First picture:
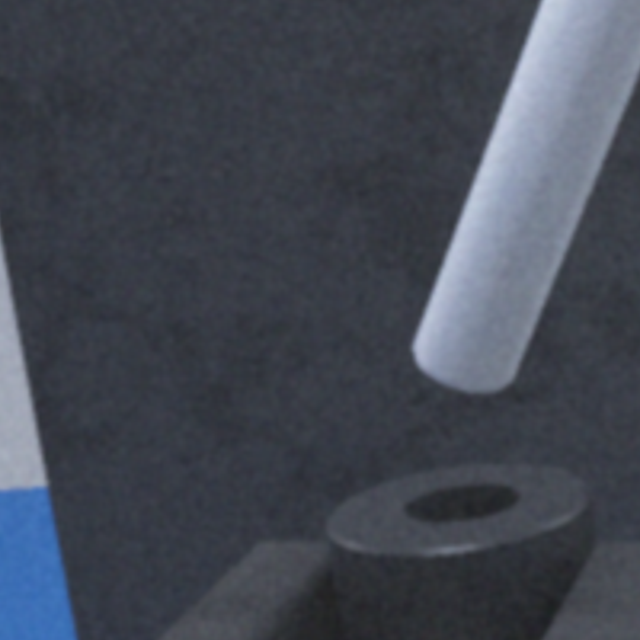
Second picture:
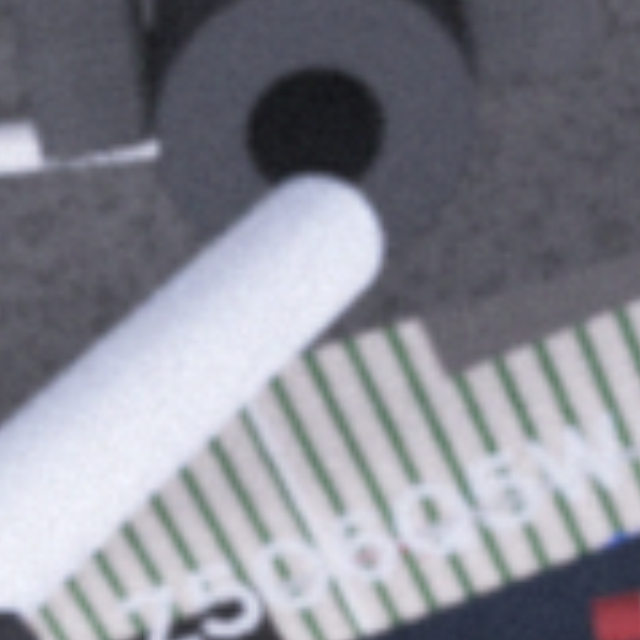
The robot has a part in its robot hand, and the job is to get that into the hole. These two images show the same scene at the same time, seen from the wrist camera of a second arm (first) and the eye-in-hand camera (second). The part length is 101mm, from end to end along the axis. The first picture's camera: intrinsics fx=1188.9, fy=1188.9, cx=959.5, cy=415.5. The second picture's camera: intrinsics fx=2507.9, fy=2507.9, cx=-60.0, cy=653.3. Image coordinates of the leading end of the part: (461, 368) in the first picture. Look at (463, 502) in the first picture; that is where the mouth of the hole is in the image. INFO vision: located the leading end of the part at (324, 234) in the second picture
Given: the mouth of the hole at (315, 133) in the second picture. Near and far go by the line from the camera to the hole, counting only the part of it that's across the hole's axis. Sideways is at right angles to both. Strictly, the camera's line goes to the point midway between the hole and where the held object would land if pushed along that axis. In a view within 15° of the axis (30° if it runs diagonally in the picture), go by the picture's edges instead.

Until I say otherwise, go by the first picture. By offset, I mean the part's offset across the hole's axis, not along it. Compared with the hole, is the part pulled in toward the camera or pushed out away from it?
Pushed out

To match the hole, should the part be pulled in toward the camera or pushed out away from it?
Pulled in
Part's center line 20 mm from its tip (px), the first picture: (531, 191)
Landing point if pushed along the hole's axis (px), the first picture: (477, 494)

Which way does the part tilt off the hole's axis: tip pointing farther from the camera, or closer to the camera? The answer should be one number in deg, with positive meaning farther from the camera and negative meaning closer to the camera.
16.7

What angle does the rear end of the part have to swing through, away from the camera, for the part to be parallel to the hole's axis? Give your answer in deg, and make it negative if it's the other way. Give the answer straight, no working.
16.7
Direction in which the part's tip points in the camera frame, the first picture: [-0.47, 0.82, 0.33]

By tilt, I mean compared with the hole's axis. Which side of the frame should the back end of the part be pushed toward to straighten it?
Left

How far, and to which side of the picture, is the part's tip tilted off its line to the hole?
23.3° to the left
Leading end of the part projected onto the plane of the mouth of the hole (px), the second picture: (312, 161)
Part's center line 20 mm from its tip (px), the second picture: (204, 345)
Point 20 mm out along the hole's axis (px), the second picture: (334, 242)
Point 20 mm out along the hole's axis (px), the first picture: (438, 308)
